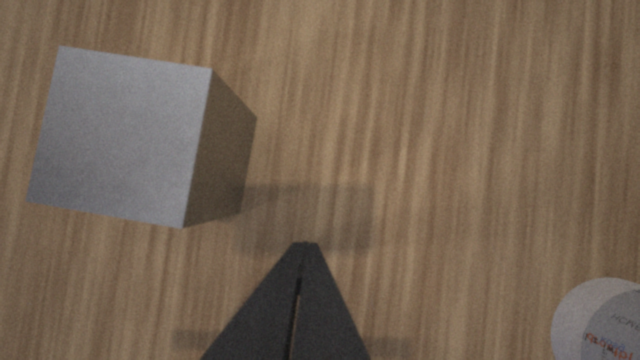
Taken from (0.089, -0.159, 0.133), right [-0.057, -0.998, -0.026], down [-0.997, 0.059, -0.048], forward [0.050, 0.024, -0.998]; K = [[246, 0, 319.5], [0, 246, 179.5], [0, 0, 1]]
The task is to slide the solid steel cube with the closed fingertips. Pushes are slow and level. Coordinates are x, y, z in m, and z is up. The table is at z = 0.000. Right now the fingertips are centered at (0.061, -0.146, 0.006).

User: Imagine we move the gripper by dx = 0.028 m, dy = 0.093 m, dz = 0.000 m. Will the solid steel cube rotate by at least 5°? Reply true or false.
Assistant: false

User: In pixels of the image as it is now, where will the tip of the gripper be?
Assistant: (126, 203)

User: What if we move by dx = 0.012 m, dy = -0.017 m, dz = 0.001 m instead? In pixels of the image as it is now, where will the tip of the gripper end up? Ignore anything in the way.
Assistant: (337, 223)
